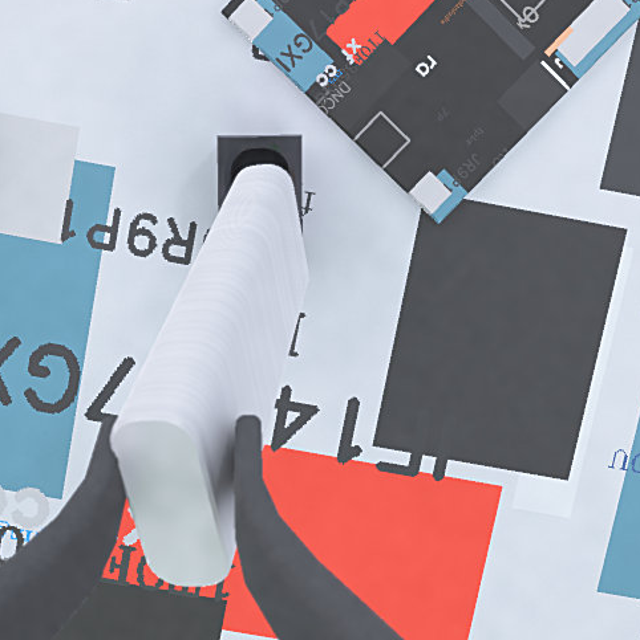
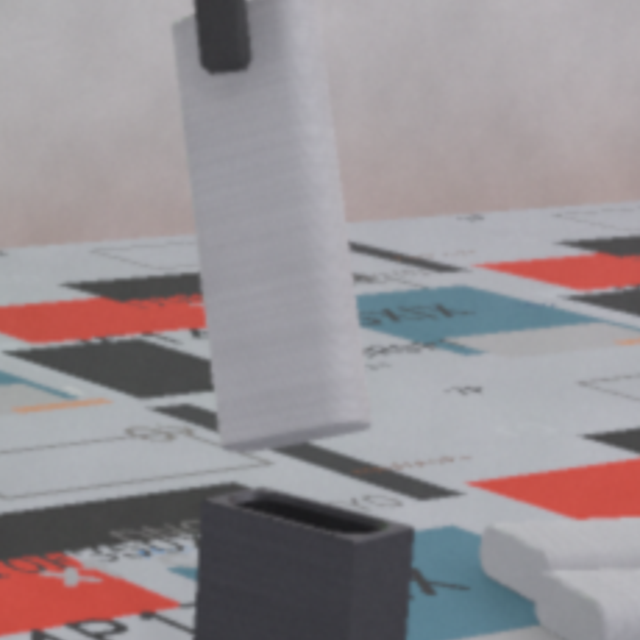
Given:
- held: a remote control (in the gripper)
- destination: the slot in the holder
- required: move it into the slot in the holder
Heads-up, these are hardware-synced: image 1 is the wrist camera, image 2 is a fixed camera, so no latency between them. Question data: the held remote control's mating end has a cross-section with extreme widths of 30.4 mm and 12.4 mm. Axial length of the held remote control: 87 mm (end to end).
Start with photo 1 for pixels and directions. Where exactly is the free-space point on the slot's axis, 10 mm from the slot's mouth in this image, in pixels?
(260, 221)
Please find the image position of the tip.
(272, 231)
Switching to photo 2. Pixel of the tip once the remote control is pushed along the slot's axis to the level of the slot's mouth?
(291, 512)
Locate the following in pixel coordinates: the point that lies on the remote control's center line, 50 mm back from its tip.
(264, 187)
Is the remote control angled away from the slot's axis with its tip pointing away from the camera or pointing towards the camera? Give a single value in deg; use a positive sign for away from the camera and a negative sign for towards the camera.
-21.5
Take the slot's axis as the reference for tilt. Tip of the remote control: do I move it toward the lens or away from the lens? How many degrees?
Away from the lens, 21.5°
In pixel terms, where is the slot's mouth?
(306, 512)
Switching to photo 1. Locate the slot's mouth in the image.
(260, 218)
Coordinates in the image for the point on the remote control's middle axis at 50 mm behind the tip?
(225, 360)
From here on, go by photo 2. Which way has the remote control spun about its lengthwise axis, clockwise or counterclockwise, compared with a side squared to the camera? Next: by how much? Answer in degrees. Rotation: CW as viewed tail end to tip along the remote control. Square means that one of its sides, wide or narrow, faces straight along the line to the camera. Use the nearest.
clockwise, 29.3 degrees
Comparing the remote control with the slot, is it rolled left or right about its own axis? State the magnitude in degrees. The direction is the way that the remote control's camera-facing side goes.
right, 7.9 degrees
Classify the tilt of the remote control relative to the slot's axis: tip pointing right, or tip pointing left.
right
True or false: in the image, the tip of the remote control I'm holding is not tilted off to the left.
True
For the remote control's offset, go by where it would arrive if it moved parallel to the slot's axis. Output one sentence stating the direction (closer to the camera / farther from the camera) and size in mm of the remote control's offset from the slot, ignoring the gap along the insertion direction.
The remote control is 1 mm closer to the camera.
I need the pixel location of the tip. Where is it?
(296, 439)
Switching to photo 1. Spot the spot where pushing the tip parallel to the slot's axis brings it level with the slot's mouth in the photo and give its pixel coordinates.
(271, 226)
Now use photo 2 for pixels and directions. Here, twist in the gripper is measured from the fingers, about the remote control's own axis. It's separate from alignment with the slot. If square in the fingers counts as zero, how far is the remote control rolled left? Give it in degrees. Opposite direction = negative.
-10.0
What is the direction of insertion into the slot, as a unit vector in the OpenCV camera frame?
[-0.04, 0.98, 0.17]
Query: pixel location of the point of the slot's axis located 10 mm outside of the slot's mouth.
(310, 462)
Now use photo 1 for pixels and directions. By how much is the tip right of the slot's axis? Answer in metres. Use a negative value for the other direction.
0.003
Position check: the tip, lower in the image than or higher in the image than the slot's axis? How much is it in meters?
lower, 0.002 m
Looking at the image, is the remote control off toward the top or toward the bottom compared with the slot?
It's off toward the bottom of the image.
